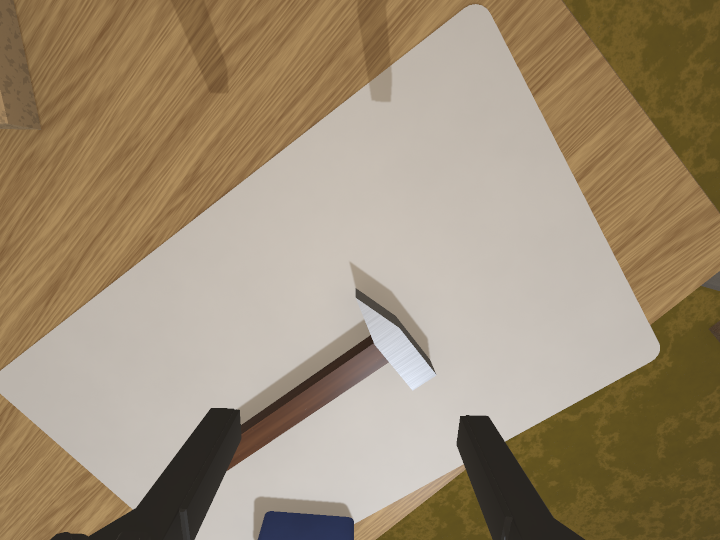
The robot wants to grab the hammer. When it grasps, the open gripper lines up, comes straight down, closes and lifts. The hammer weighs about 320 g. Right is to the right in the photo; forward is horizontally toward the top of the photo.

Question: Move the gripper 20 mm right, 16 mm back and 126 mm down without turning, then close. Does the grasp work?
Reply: Yes

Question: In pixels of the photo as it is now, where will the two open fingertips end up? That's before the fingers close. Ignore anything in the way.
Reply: (326, 323) and (432, 327)

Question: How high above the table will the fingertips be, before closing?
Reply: 14 mm

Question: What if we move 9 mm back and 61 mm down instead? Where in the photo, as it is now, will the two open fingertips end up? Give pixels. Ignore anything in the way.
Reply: (280, 359) and (424, 364)

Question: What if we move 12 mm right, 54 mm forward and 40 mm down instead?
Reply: (287, 259) and (466, 266)

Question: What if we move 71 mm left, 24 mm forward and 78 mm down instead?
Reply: (164, 295) and (302, 300)

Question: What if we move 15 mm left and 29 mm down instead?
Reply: (231, 379) and (407, 384)
